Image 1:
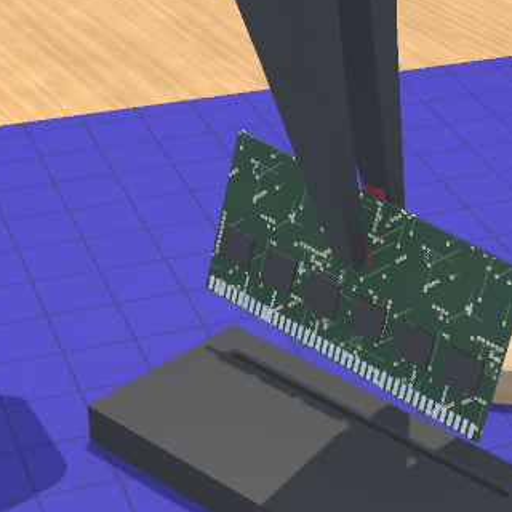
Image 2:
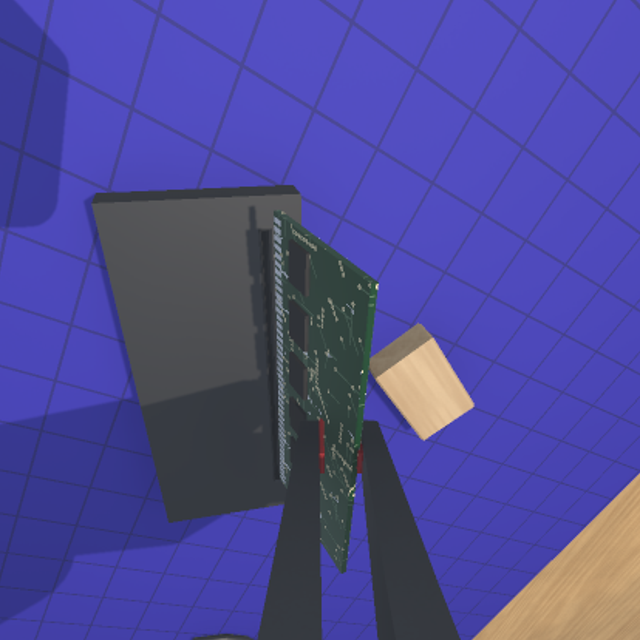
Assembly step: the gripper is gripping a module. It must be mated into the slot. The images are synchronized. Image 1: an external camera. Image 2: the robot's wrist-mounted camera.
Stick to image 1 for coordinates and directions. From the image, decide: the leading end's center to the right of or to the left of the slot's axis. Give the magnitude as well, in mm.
7 mm left
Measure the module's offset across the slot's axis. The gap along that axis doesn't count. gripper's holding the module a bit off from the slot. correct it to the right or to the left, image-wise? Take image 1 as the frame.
to the right
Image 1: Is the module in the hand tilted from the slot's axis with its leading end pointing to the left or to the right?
left
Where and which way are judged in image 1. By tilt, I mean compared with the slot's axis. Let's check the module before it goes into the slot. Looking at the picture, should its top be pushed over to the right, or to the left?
Left
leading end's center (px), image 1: (334, 360)
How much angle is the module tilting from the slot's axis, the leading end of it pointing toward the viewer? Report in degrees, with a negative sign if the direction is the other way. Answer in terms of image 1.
9
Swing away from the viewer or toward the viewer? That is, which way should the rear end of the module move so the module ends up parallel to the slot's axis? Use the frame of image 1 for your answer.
toward
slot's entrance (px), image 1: (361, 417)
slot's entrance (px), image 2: (272, 376)
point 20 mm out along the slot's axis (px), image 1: (364, 347)
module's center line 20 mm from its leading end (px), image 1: (354, 283)
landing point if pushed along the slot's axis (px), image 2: (272, 349)
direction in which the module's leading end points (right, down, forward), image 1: [-0.23, 0.89, 0.39]
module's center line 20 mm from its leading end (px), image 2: (312, 409)
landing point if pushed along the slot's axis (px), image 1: (333, 402)
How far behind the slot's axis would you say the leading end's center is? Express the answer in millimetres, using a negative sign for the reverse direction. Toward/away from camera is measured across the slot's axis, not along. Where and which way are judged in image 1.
6
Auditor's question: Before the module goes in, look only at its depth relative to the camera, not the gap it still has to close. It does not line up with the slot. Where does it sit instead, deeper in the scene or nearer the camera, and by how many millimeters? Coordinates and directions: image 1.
Deeper in the scene, 6 mm
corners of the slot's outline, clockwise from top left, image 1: (233, 355), (239, 351), (506, 488), (500, 492)
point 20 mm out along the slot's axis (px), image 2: (284, 413)
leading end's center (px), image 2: (279, 370)
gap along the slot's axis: 12 mm
